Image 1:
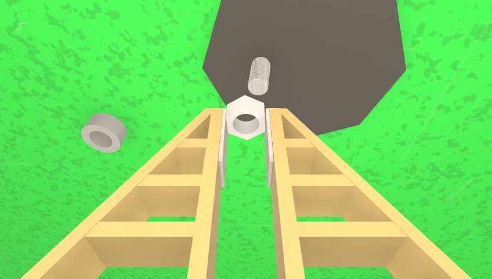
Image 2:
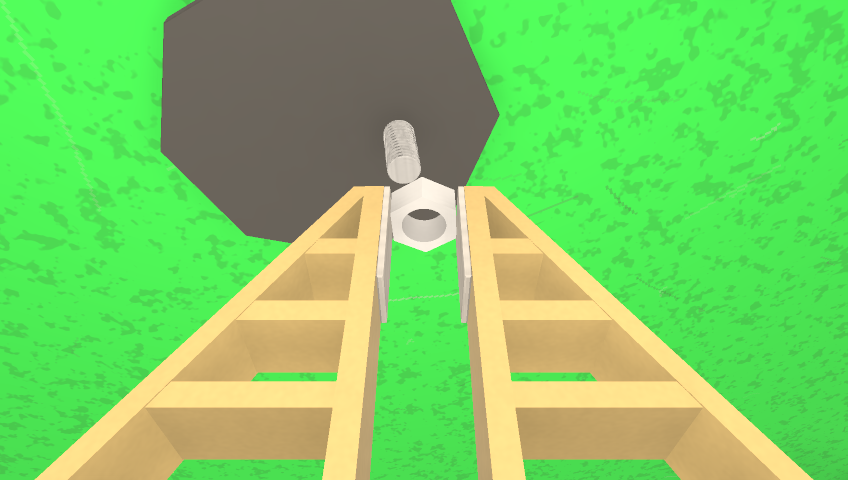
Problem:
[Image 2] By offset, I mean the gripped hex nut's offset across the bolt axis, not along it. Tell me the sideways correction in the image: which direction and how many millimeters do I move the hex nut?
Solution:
Left, 2 mm
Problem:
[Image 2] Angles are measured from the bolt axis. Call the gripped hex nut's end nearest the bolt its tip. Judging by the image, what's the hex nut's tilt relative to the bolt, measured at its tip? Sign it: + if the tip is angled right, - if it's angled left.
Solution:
7°
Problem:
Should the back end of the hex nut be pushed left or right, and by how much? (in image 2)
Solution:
Right, 7°
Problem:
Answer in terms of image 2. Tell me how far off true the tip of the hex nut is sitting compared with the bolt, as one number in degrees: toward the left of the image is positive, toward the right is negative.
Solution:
-7°
